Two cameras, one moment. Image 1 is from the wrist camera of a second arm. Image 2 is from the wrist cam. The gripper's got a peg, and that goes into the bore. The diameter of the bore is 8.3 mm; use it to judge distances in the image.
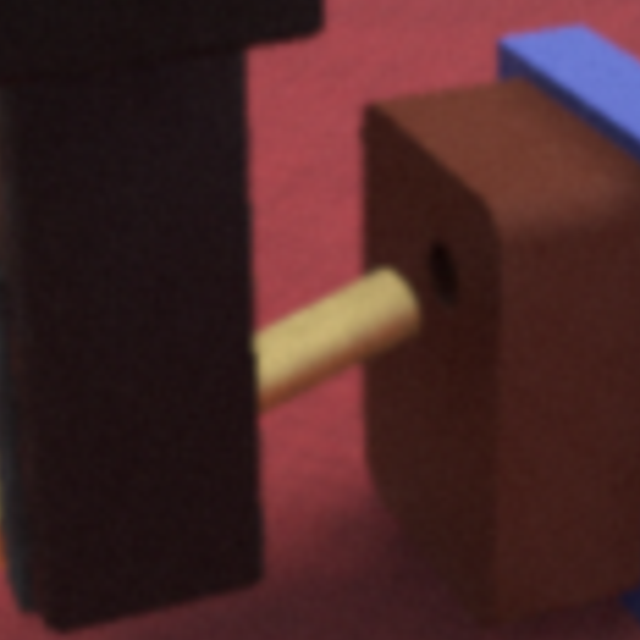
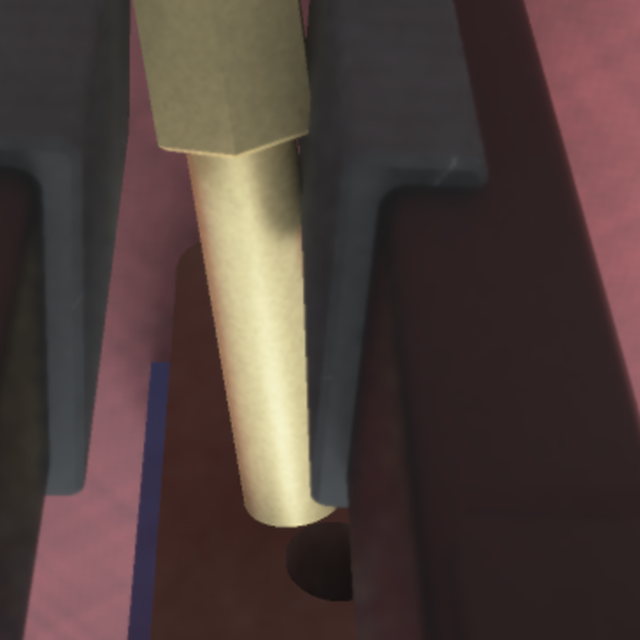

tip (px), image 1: (397, 301)
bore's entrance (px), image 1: (443, 274)
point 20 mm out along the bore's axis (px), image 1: (279, 307)
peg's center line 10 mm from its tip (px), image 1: (323, 340)
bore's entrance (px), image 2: (335, 560)
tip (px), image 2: (294, 495)
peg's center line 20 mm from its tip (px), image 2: (260, 271)
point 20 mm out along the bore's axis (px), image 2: (356, 377)
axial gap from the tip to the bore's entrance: 7.3 mm
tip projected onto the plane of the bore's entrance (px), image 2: (288, 558)
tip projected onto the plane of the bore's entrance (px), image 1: (457, 289)
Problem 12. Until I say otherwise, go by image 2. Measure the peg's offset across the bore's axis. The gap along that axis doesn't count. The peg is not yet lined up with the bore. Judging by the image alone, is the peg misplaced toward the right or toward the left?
Toward the left
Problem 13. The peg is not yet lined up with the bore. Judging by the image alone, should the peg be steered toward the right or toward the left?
Toward the right
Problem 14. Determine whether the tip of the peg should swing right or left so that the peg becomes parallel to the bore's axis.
left
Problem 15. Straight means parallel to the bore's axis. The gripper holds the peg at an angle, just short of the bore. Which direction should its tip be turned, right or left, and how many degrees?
Left, 12 degrees
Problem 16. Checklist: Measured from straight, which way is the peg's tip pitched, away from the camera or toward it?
The tip is pitched 10° toward the camera.
